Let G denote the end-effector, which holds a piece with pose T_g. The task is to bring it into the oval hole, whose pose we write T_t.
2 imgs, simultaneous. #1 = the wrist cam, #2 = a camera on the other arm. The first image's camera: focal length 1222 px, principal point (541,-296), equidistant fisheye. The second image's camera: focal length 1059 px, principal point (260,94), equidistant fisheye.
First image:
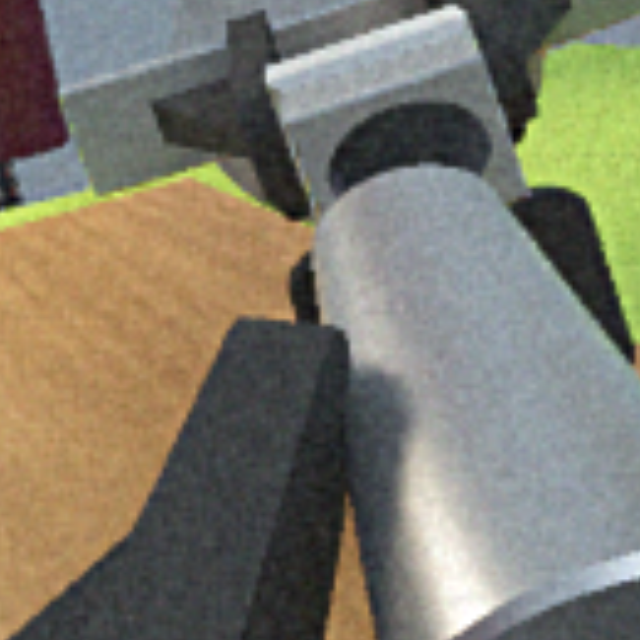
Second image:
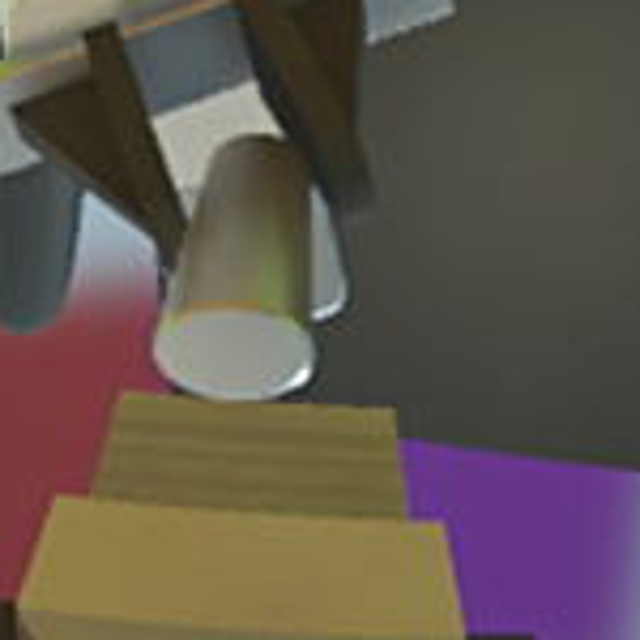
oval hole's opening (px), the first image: (410,161)
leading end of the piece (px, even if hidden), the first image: (406,231)
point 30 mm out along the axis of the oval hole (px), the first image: (456,259)
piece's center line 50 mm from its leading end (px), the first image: (566,586)
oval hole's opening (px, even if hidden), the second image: (251,483)
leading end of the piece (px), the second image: (232,354)
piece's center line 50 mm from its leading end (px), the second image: (258,182)
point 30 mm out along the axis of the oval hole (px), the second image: (263,311)
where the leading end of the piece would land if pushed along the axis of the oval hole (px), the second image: (217,483)
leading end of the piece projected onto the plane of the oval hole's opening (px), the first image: (383,168)
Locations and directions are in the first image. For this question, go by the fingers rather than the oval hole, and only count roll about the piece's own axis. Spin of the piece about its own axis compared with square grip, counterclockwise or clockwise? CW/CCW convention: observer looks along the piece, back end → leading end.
counterclockwise
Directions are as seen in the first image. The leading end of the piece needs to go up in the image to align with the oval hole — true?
yes
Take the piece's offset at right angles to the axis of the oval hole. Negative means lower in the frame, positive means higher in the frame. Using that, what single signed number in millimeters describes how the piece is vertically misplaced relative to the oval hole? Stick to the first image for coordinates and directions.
-0.6 mm
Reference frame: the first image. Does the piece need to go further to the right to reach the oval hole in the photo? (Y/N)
Y
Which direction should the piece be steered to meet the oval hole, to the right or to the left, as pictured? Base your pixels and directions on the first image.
It should be steered to the right.
